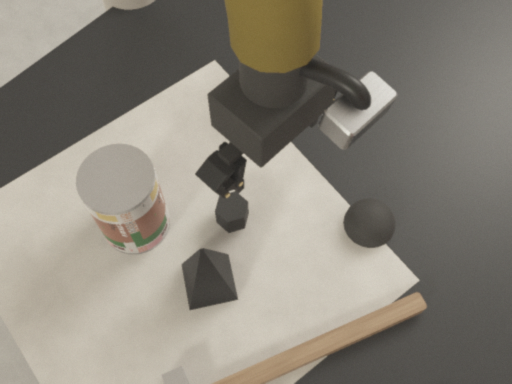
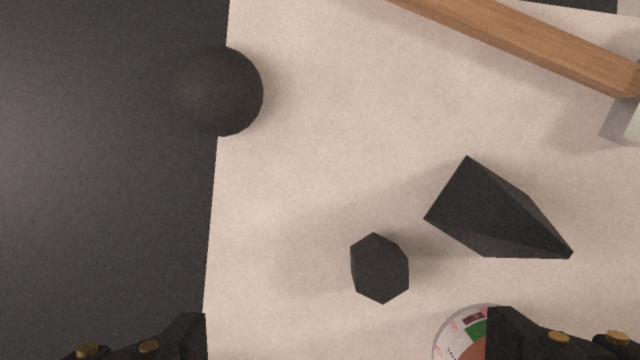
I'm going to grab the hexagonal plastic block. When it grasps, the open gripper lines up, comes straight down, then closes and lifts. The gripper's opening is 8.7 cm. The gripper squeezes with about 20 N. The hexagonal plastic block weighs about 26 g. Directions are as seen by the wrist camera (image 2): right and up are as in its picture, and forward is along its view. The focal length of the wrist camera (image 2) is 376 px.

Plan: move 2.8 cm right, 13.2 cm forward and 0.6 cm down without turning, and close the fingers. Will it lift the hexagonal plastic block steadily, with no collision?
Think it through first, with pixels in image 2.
Open fingertips: [309, 265] and [440, 263]
Their height above the table: 1.0 cm
Way in: clear.
The fingers overlap it by 2.0 cm from their tips.
Width at the pads: 3.2 cm
Once gripped, the pads press on it head-on.
Weight: about 26 g
Center of mass: [377, 266], 0.1 cm horizontally from the middle of where it's gripped
The pads can hold that.
Answer: Yes.
